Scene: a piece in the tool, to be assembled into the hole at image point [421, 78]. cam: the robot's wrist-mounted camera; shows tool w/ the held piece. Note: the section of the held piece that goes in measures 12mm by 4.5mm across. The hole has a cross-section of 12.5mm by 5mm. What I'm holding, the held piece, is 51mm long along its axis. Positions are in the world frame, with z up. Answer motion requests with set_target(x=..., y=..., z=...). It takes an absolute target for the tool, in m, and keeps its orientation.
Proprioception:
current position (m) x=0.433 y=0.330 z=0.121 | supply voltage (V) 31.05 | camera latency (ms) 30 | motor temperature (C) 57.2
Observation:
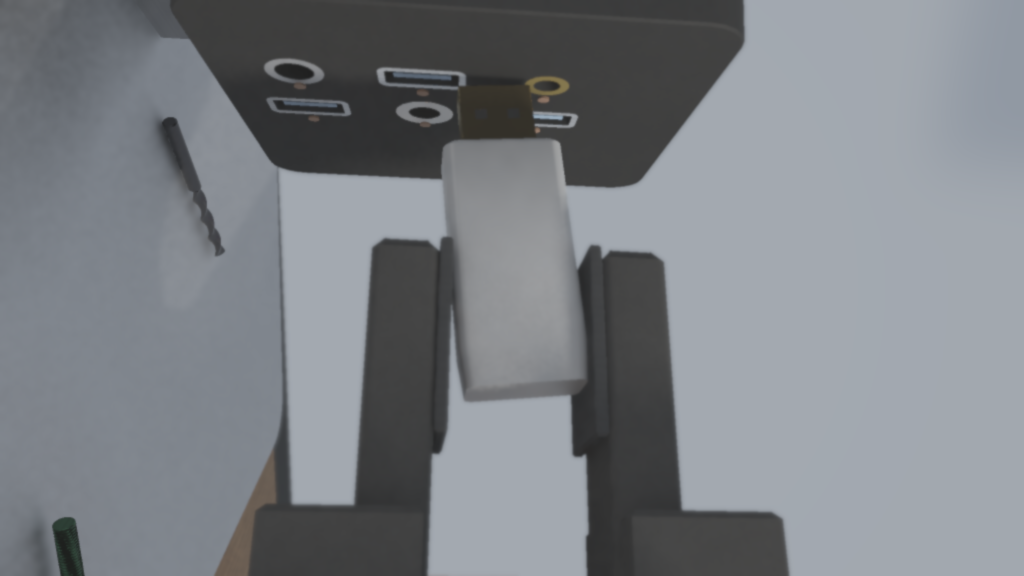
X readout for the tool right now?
0.433 m

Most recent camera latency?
30 ms
